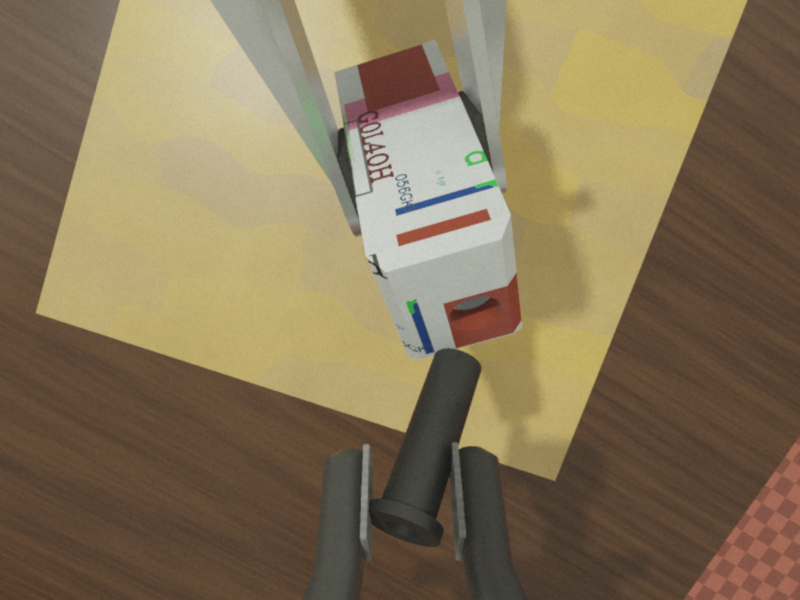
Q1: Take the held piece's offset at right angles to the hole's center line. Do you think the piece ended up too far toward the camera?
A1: No
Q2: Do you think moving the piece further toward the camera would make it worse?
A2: No
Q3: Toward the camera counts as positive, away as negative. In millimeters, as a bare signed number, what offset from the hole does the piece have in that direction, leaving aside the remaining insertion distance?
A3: -10
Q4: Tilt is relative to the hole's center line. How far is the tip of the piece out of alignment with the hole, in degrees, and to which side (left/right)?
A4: 28 degrees, right
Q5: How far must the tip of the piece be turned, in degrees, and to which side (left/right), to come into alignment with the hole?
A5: 28 degrees, left
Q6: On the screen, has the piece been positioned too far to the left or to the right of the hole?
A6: It has been positioned too far to the left.
